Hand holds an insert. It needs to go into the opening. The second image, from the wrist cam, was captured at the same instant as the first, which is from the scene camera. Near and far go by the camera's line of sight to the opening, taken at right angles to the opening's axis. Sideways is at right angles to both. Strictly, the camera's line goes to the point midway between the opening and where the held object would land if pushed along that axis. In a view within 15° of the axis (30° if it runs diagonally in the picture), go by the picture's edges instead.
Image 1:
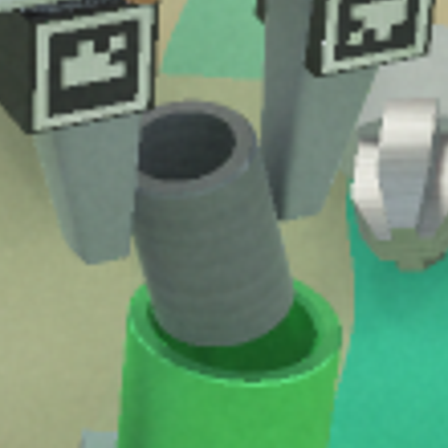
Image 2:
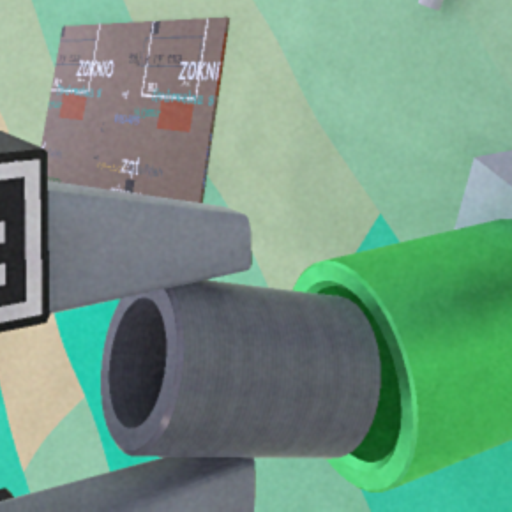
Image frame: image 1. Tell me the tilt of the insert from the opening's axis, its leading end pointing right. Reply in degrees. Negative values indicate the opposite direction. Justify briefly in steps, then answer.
Leading end at (223, 297)
20 mm back along its center line: (194, 188)
If it were straight, that would be at (236, 175)
The difference has a component of 40.5 px left
At about 7.9 px/mm, that's 40.5 / 7.9 = 5.1 mm
Its rear end leans asin(5.1 / 20) = 15° that way, so its leading end points right
Final answer: 15
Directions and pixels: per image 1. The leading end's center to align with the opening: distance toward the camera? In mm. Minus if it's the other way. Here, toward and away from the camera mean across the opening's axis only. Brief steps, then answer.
Image 1: leading end at (223, 297), opening at (236, 320)
Image 2: leading end at (331, 374), opening at (342, 373)
Let g be the gap along the axis, d the offset away from image 1's camera, and s the offset to the right in image 1
s ≈ -1.9 mm
In image 1 it looks 2.9 mm out along the axis: 0.81 g + 0.58 d = 2.9
In image 2 it looks 1.5 mm out along the axis: 0.85 g - 0.27 d + 0.46 s = 1.5
Solving: g = 3.0 mm, d = 0.8 mm
Final answer: 0.8
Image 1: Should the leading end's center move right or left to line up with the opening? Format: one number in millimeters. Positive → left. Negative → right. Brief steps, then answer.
Leading end at (223, 297), opening at (236, 320)
Gap along the axis ≈ 3.0 mm
Pushed straight in, it lands at (222, 315)
Its miss has a component of 14.7 px left
Scale that way ≈ 7.62 px/mm
Offset = 14.7 / 7.62 = 1.9 mm
Final answer: -1.9
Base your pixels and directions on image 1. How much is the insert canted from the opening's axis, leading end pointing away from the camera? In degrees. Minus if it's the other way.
9
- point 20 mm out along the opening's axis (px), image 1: (249, 199)
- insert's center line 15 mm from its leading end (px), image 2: (230, 367)
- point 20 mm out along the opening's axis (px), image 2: (205, 417)
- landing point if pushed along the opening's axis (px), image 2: (350, 368)
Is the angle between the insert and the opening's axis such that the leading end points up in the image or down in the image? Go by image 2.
down
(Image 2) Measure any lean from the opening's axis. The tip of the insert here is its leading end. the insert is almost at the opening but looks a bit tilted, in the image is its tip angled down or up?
its tip is angled down.
